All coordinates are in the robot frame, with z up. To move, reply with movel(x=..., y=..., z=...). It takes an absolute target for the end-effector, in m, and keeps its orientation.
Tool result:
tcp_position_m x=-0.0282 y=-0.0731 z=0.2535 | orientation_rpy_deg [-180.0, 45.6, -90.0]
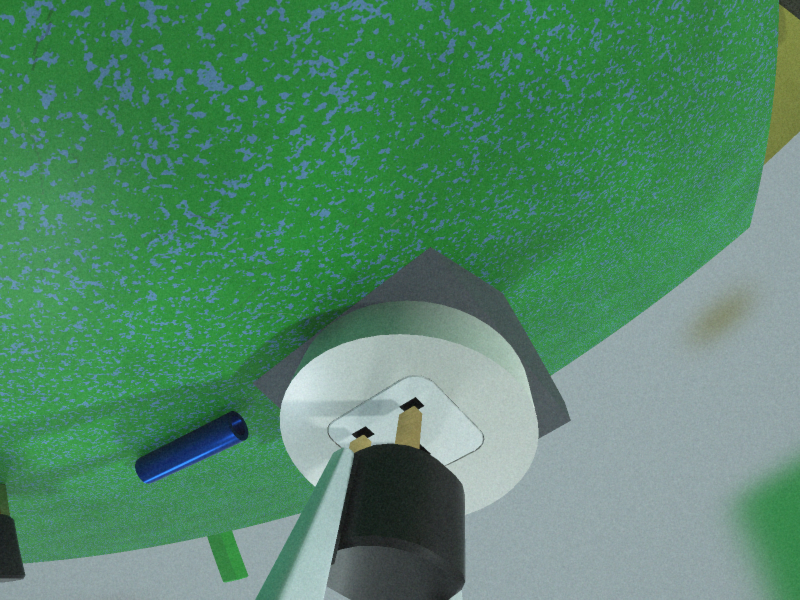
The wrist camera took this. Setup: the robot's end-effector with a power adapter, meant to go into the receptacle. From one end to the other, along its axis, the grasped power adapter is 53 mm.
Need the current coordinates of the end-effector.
x=-0.0282 y=-0.0731 z=0.2535

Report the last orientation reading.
[-180.0, 45.6, -90.0]
